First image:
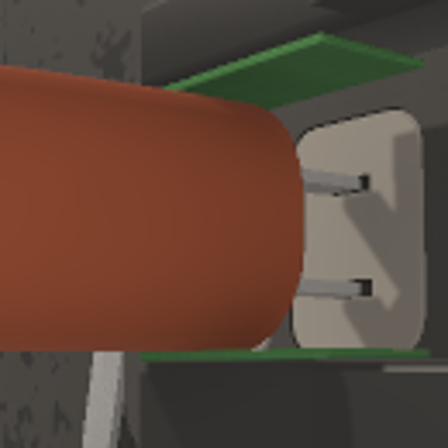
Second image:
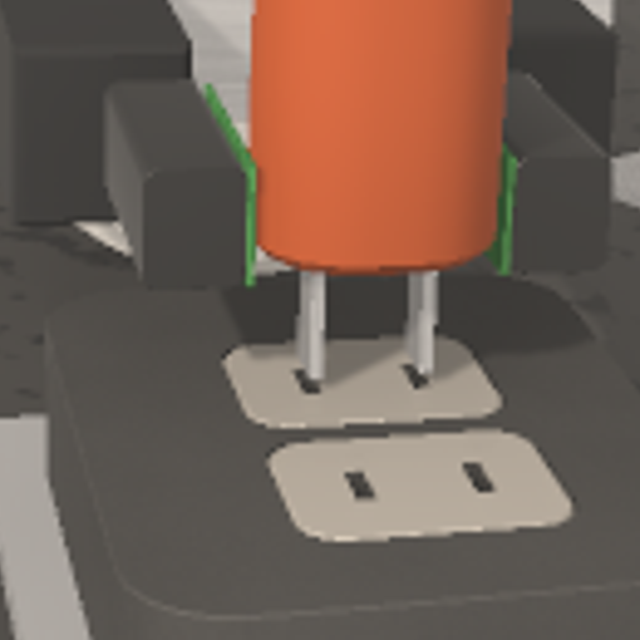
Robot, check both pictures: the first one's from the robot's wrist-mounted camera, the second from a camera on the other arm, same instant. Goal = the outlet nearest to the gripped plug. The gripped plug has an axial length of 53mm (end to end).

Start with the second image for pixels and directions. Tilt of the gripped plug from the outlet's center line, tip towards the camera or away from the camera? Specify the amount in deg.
0 degrees
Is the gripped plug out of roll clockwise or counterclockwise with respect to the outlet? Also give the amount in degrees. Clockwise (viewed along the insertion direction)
0 degrees
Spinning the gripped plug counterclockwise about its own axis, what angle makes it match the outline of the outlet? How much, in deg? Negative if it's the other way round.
0
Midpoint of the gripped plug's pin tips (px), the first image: [344, 238]
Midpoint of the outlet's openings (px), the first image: [352, 236]
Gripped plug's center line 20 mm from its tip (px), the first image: [211, 225]
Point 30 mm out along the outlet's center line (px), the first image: [144, 216]
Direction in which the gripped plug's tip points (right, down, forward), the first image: [0.83, -0.01, 0.56]
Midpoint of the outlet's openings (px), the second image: [361, 378]
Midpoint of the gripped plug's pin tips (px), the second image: [364, 367]
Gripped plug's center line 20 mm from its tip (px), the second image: [371, 200]
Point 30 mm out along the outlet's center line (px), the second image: [372, 124]
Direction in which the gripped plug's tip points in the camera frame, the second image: [-0.12, 0.94, 0.33]
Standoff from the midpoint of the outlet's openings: 1 mm
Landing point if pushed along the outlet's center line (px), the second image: [364, 378]
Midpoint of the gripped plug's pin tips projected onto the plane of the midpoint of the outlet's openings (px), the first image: [352, 238]
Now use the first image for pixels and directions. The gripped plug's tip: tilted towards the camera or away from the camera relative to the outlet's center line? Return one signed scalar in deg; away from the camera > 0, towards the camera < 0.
0
